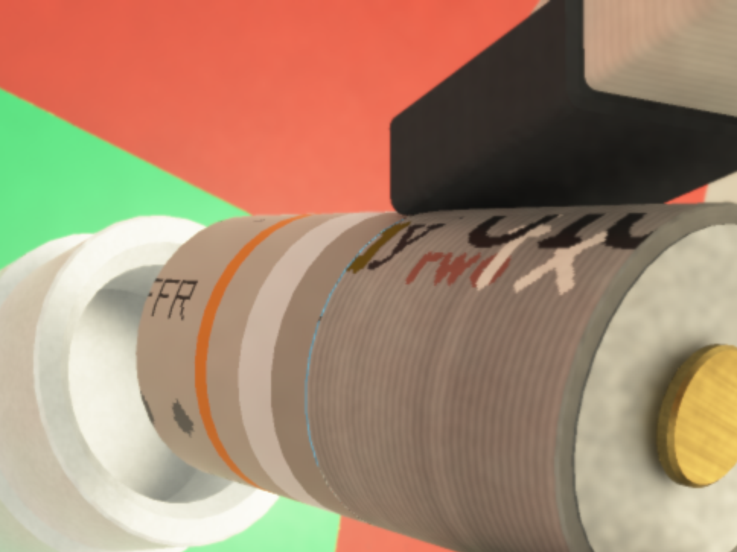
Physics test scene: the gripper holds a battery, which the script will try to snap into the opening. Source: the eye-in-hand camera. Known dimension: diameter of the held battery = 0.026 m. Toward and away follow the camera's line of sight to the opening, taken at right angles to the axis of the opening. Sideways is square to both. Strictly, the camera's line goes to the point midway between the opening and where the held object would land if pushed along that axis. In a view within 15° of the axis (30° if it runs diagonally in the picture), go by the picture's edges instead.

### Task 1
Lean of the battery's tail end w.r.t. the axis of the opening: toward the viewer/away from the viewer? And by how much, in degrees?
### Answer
Toward, 6°

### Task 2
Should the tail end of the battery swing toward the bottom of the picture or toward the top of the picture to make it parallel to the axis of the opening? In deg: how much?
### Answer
Up, 15°

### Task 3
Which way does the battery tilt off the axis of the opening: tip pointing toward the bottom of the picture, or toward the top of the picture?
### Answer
Up

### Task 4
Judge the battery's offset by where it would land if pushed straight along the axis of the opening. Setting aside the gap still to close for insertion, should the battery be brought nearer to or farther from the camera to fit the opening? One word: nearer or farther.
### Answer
farther

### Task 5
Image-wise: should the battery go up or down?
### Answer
Down

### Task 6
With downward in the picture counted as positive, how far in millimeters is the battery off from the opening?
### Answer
-1.2 mm

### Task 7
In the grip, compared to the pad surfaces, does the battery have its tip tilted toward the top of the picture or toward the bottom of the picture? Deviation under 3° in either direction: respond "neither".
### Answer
Up

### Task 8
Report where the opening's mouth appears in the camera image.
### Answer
(183, 381)

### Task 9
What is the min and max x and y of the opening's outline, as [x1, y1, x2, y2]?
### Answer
[77, 259, 277, 501]

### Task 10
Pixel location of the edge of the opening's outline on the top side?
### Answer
(147, 262)

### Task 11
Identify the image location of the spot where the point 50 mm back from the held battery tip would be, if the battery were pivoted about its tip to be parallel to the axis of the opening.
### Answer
(727, 193)

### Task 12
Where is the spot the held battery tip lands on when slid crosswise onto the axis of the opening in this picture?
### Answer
(259, 358)

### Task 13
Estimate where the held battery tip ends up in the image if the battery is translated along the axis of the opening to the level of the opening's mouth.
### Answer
(168, 374)
